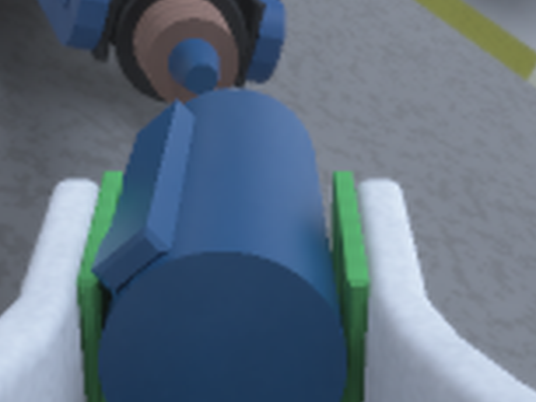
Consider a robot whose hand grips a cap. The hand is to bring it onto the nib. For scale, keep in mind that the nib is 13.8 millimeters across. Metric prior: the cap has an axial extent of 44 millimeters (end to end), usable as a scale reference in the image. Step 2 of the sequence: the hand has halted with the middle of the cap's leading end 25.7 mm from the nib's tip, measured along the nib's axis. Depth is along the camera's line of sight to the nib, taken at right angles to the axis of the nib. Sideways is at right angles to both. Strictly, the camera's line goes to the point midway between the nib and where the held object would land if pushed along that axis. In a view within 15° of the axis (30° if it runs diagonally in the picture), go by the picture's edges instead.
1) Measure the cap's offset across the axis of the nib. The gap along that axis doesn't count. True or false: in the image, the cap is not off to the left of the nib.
False

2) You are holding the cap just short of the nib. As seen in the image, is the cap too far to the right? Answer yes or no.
No

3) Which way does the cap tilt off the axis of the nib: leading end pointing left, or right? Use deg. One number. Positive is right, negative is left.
9.0

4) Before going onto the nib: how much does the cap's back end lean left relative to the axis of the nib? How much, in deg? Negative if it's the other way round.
9.0

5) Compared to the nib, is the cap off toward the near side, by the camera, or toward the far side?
Toward the far side, 2.1 mm.

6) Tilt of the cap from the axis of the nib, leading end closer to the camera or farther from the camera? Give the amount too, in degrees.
farther, 5.8 deg

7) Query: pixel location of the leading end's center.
(234, 166)

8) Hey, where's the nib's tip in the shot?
(201, 79)

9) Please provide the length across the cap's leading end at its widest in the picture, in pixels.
164 px

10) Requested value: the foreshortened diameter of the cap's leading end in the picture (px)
154 px

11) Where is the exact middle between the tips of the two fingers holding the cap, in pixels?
(228, 258)

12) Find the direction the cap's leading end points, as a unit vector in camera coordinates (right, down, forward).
[0.00, -0.28, 0.96]

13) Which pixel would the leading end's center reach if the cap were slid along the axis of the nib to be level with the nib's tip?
(200, 98)

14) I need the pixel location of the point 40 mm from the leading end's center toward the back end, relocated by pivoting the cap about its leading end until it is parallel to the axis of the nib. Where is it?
(324, 348)
